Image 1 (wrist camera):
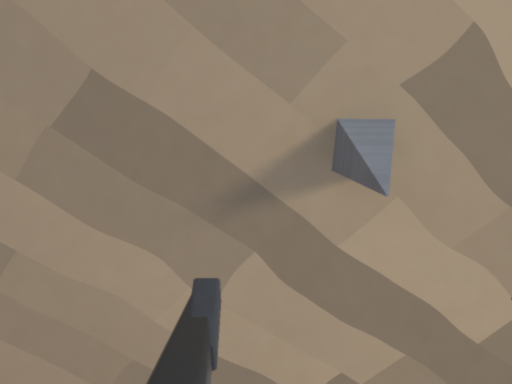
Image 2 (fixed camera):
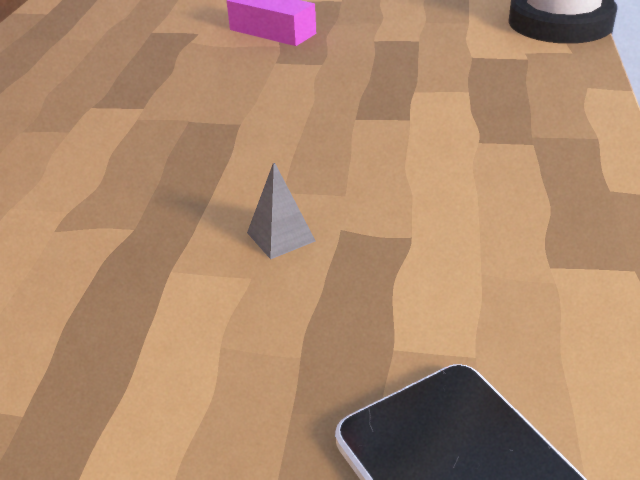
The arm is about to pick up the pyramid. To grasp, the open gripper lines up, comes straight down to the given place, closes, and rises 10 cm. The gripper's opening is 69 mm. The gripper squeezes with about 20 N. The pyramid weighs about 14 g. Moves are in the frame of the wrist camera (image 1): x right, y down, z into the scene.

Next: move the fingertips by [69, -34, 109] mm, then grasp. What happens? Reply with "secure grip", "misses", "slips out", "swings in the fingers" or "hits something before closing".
hits something before closing

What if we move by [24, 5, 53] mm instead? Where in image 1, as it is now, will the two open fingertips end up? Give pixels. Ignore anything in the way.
[300, 272] and [497, 270]

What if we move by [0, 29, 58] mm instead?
[233, 337] and [424, 335]
